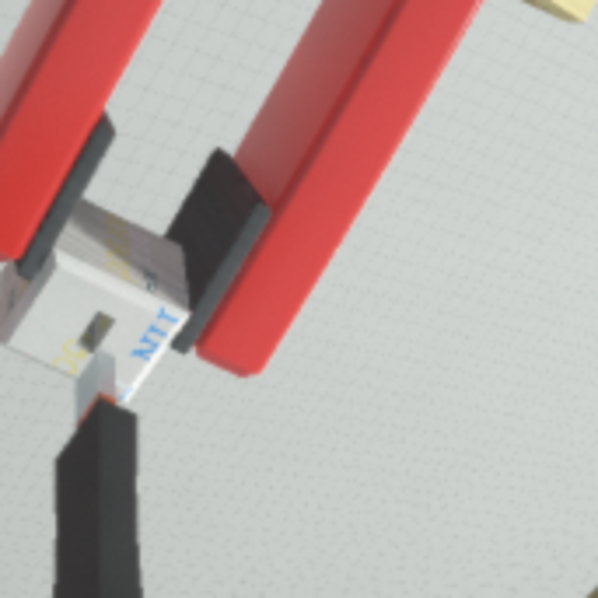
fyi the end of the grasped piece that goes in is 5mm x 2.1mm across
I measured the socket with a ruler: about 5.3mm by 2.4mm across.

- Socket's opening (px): (95, 332)
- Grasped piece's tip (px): (95, 368)
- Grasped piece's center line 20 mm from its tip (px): (95, 488)
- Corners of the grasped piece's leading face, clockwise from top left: (98, 347), (116, 355), (92, 389), (75, 381)
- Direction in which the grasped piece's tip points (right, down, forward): [0.07, -0.52, 0.85]
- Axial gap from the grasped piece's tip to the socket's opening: 6.9 mm
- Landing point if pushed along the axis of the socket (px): (95, 332)
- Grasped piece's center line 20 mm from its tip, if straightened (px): (96, 488)

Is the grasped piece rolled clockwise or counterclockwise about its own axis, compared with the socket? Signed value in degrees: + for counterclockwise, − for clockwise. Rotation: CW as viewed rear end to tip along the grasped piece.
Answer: 0

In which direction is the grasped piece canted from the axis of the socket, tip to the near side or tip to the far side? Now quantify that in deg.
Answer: 0°
